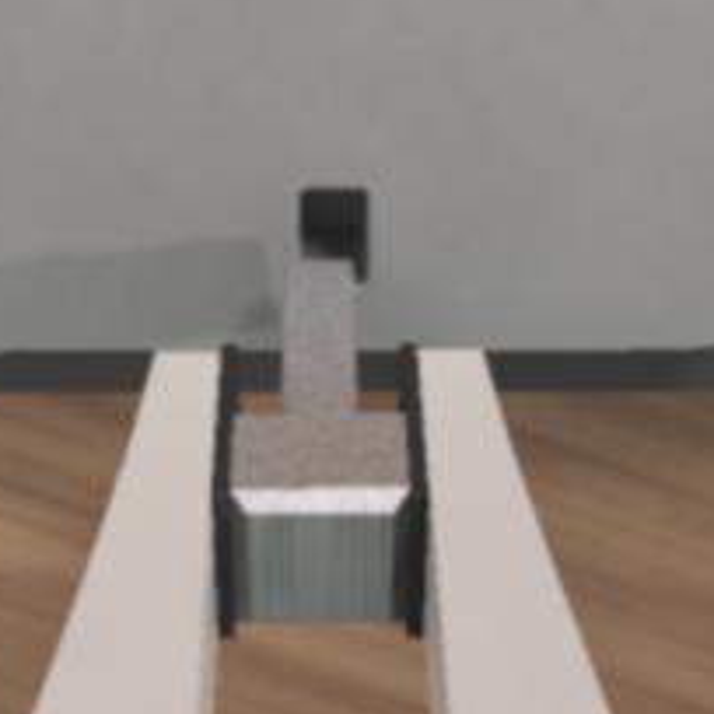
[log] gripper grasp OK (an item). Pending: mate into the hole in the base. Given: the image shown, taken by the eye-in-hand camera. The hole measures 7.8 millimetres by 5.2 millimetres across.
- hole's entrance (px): (333, 238)
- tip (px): (318, 304)
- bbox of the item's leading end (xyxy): [284, 259, 352, 347]
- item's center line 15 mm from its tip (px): (319, 426)
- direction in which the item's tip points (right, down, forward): [-0.01, -0.58, 0.82]
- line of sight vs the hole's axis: 23°
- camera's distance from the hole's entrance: 14.0 cm
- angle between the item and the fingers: 0°
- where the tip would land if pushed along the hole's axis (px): (319, 278)
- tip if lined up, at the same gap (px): (333, 263)

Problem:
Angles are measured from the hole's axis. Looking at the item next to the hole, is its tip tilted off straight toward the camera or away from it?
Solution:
Its tip is tilted off toward the camera.

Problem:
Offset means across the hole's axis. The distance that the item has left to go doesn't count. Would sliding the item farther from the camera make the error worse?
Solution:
Yes

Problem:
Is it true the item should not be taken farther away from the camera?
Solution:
Yes

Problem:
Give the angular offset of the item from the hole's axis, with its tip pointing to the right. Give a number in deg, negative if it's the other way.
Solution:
0
